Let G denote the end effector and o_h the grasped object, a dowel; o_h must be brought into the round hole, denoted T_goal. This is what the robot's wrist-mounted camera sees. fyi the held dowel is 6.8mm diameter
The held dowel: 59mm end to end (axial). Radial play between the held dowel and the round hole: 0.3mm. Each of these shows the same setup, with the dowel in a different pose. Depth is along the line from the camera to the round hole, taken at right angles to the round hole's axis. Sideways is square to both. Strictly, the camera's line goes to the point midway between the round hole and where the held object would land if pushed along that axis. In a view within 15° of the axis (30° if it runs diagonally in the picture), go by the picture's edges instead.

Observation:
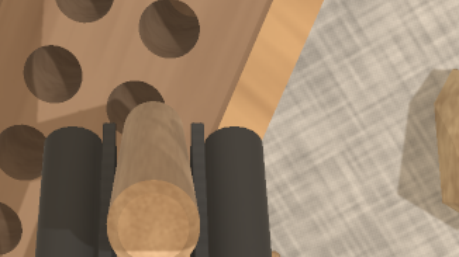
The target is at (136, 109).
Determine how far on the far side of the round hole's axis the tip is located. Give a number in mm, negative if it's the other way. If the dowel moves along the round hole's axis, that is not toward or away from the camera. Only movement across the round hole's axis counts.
-2.5
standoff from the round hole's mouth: 10.5 mm

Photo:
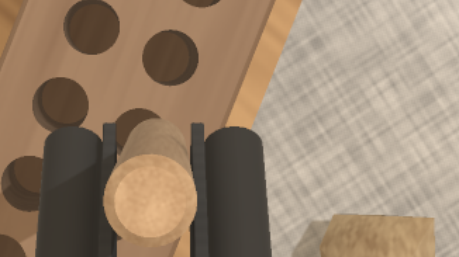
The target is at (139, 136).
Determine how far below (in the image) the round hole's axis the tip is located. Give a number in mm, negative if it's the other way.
-0.2
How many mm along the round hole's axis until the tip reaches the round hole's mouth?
Hard to tell from nearly end-on: roughly 20 to 39 mm. A look from the side would settle it.

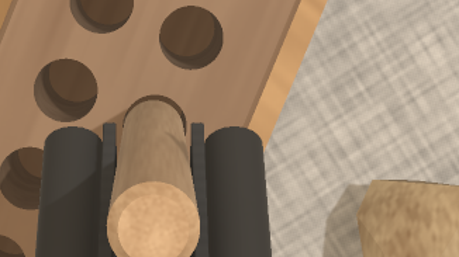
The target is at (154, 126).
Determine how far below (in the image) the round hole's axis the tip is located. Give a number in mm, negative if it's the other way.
0.1
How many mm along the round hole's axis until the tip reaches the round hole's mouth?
Hard to tell from nearly end-on: roughly 0 to 15 mm. A look from the side would settle it.

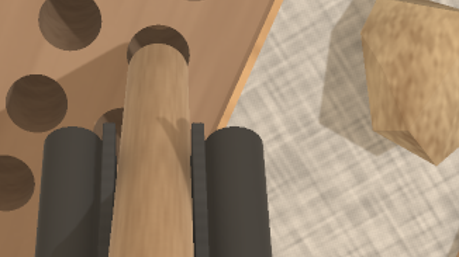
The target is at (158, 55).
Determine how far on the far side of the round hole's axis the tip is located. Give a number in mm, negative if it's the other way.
0.0
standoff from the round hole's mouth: 5.8 mm

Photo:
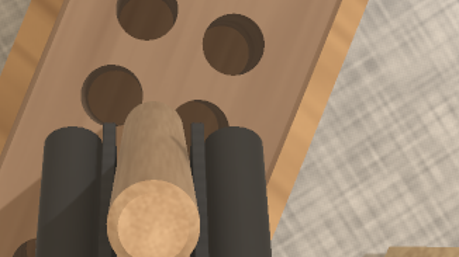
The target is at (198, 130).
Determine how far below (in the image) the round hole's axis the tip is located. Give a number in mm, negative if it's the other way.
-0.2
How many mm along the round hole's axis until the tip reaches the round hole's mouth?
Hard to tell from nearly end-on: roughly 3 to 20 mm. A look from the side would settle it.

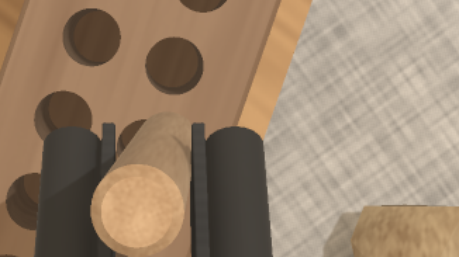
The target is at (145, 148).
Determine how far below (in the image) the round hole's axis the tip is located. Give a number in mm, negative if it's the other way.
-2.4
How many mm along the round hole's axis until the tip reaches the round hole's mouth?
Hard to tell from nearly end-on: roughly 14 to 32 mm. A look from the side would settle it.

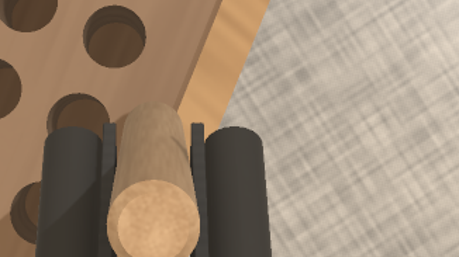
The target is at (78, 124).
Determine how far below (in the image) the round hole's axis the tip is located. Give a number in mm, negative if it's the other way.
0.6
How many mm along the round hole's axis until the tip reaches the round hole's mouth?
Hard to tell from nearly end-on: roughly 0 to 16 mm. A look from the side would settle it.

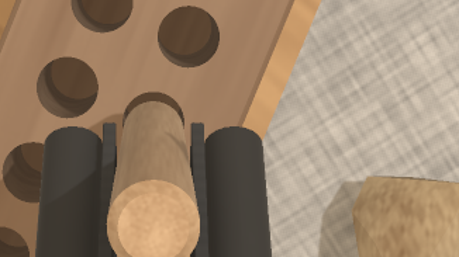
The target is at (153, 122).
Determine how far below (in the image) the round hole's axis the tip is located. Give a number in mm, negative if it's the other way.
0.0
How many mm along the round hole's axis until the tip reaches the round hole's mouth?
Hard to tell from nearly end-on: roughly 4 to 22 mm. A look from the side would settle it.
